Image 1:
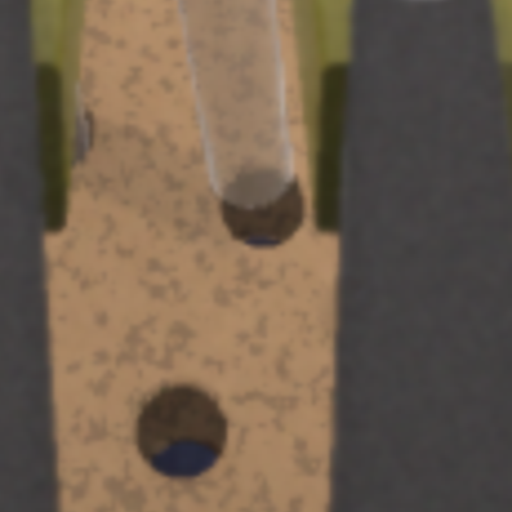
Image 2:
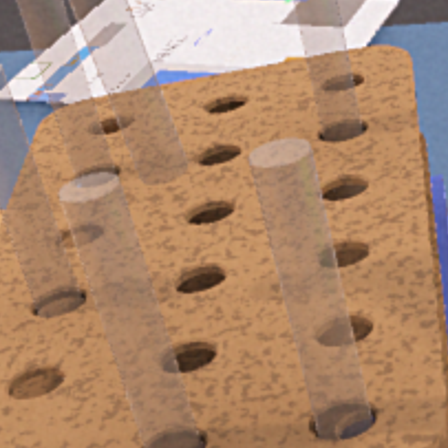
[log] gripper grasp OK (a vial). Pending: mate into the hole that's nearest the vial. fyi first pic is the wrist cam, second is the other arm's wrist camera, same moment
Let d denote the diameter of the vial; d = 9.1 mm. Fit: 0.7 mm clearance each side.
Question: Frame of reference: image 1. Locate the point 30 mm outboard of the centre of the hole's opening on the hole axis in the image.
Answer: (265, 90)
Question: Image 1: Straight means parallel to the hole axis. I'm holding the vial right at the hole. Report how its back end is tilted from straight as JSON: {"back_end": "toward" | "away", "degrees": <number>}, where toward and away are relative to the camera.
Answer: {"back_end": "away", "degrees": 4}
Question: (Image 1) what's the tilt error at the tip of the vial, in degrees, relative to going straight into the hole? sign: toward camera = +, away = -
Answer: +4°
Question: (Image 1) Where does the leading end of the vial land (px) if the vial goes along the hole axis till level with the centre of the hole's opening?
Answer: (249, 262)
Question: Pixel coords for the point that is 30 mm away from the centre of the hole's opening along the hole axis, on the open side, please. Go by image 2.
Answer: (157, 133)
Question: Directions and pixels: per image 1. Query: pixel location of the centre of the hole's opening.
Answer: (262, 204)
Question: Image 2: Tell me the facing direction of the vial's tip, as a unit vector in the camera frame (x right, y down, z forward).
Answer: [0.28, 0.79, 0.55]
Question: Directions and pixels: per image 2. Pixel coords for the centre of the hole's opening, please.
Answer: (199, 277)
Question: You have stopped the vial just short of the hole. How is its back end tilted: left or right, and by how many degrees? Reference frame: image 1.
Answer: Left, 4°
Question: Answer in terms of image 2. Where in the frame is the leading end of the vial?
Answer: (166, 174)
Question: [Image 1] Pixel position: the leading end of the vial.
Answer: (250, 173)
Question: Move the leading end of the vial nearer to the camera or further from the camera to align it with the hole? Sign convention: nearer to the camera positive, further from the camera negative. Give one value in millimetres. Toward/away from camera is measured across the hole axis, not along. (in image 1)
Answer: -7
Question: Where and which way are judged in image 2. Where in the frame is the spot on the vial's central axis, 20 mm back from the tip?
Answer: (124, 68)
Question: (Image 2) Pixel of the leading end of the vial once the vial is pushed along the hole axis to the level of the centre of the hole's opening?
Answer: (201, 296)
